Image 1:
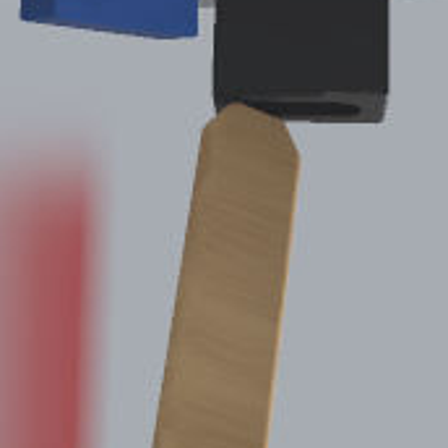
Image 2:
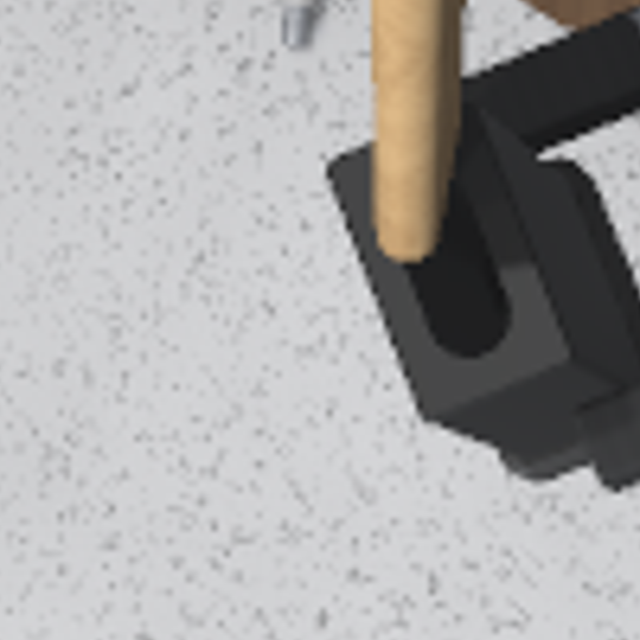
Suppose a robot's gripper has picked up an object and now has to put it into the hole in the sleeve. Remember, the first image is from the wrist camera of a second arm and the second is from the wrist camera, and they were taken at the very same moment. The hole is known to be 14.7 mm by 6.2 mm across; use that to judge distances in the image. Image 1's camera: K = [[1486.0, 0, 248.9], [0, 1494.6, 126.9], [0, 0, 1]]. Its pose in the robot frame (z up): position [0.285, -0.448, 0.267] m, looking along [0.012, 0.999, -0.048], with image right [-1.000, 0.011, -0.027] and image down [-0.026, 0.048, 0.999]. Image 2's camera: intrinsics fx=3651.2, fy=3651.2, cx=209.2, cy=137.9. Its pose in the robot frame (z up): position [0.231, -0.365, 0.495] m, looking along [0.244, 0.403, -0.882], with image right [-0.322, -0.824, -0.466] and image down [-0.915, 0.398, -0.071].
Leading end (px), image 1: x=256, y=116
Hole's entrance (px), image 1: x=300, y=109
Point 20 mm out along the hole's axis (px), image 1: x=296, y=275
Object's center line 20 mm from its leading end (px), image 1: x=235, y=267
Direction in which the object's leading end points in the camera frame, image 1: [0.12, -0.85, 0.51]
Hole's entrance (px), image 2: x=447, y=260
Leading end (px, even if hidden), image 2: x=418, y=191
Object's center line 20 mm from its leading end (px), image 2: x=419, y=95
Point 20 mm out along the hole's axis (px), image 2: x=383, y=222
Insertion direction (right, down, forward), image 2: [0.27, 0.16, 0.95]
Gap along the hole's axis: 1 mm
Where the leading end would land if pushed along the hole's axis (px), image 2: x=421, y=193
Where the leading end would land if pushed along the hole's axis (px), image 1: x=256, y=108
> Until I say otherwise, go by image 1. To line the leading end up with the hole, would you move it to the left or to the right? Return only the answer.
Right
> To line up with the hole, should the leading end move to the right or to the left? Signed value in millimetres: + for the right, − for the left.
5
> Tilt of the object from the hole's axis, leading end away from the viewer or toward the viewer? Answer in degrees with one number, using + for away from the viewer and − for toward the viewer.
16
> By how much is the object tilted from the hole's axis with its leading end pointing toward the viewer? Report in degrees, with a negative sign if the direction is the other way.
-16
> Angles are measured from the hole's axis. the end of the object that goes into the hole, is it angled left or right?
right
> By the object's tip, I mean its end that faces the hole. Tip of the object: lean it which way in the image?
Left
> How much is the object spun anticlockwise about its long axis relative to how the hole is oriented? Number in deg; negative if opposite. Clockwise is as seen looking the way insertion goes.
-31
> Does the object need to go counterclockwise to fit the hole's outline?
Yes
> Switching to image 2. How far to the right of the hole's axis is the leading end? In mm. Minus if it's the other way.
-2
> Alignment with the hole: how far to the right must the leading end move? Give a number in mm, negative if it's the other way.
2
